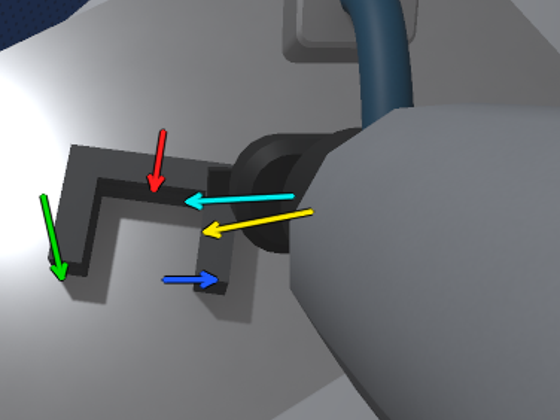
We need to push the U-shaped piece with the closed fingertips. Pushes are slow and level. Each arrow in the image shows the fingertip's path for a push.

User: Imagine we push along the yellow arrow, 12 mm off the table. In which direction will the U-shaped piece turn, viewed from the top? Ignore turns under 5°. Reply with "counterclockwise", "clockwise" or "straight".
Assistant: clockwise
